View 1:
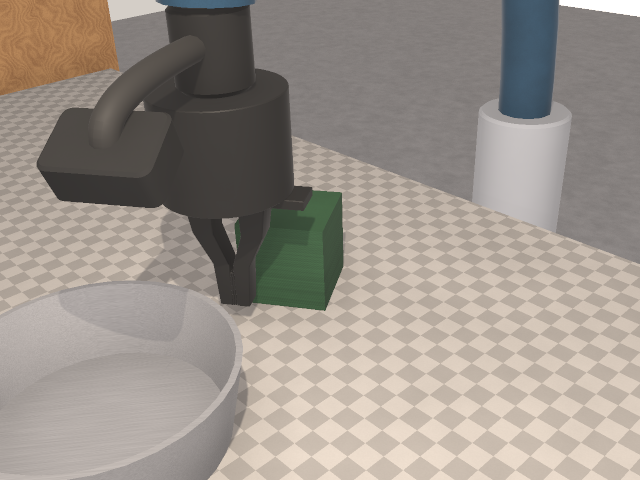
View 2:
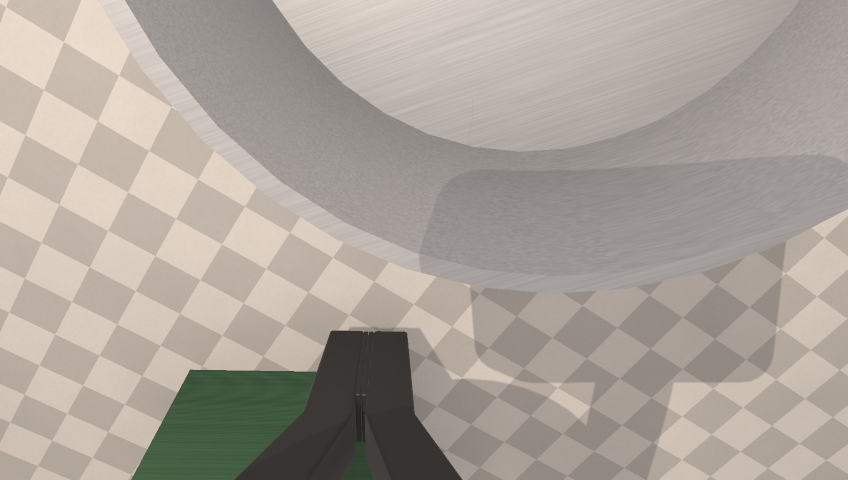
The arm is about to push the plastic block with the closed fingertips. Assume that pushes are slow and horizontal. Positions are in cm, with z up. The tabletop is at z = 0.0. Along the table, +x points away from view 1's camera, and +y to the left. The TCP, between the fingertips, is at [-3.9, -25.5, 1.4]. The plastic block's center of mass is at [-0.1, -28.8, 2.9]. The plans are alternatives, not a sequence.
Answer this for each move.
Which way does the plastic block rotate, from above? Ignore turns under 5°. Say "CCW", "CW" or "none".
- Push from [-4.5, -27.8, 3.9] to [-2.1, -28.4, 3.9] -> none
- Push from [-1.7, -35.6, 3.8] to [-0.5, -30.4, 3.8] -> none
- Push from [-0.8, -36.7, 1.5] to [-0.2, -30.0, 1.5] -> none
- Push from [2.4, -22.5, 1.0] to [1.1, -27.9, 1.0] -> CW
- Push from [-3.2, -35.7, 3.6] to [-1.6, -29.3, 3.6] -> CW
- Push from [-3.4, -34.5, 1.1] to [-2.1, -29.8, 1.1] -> CW
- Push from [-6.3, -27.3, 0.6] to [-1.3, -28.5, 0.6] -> none
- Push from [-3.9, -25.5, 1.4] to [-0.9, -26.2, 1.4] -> CW
